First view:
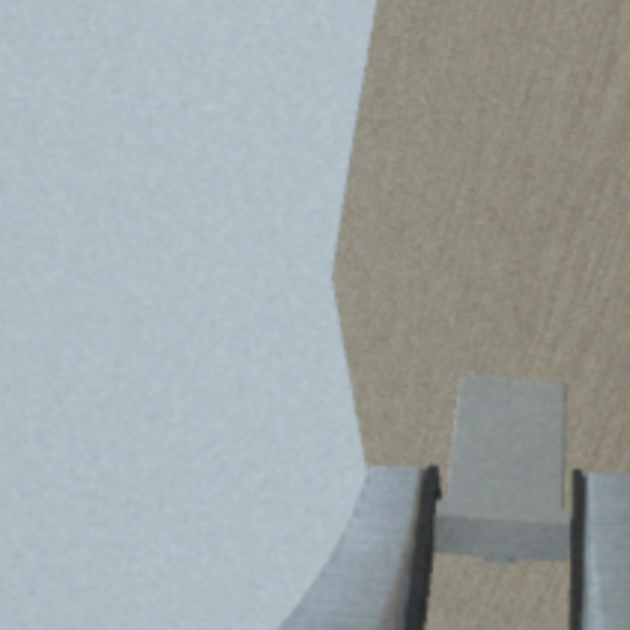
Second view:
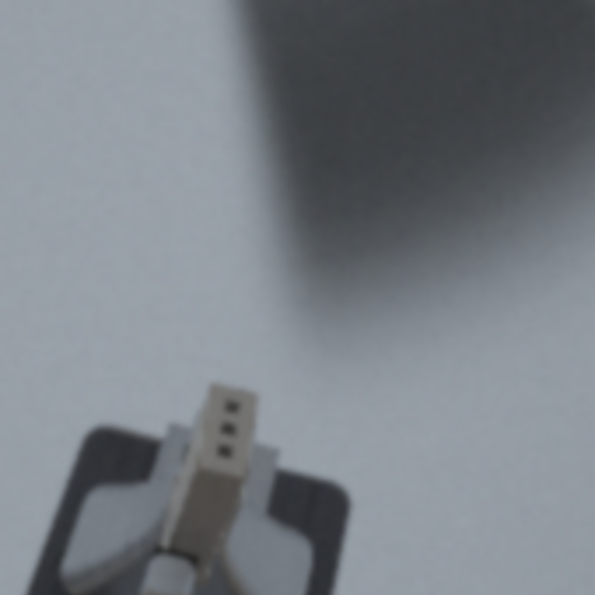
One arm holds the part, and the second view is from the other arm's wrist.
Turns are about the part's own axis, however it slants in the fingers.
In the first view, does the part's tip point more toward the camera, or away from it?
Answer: Away
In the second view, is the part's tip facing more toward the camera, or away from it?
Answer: Toward
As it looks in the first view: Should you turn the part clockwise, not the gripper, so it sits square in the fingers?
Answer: No
